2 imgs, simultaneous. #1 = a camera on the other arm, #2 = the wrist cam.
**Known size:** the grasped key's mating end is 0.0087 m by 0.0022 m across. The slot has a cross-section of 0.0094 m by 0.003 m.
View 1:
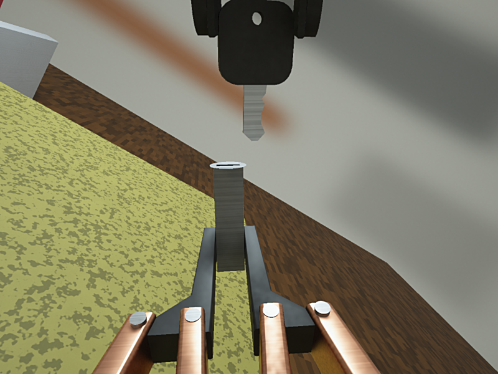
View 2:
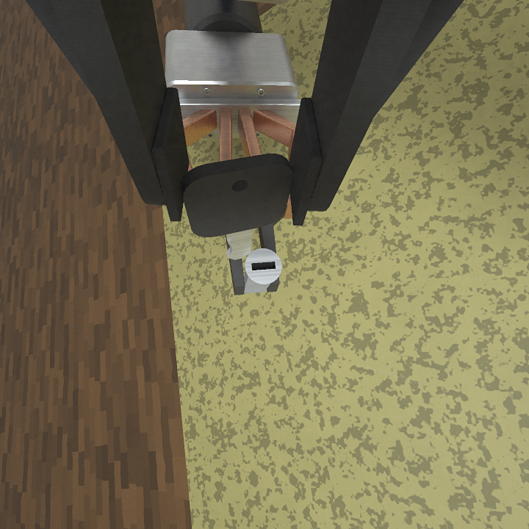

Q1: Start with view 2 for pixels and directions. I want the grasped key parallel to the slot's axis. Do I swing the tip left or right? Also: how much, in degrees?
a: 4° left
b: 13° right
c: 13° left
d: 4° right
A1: a

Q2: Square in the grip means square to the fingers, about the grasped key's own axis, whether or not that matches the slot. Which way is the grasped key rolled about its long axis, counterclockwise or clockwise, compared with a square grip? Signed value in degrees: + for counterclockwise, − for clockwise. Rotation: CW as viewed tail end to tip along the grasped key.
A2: +16

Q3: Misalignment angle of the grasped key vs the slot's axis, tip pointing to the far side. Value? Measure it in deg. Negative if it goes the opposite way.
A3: -7

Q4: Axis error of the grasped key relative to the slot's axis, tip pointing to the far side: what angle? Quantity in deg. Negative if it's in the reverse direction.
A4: -7

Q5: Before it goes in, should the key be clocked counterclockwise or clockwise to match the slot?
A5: clockwise

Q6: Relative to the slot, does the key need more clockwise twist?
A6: Yes.
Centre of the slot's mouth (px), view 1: [228, 165]
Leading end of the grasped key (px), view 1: [254, 140]
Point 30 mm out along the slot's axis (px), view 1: [225, 86]
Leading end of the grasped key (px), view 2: [237, 256]
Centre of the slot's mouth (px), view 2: [263, 266]
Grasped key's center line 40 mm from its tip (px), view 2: [238, 185]
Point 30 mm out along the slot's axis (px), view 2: [275, 240]
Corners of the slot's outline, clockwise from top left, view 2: [251, 263], [274, 261], [275, 268], [252, 270]
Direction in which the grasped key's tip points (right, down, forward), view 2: [-0.09, 0.39, 0.92]
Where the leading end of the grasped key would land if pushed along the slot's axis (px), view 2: [236, 263]
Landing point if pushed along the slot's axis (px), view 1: [254, 165]

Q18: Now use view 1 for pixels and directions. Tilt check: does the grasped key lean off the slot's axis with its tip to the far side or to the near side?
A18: Far side

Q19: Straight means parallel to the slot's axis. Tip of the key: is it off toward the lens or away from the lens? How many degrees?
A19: Away from the lens, 8°
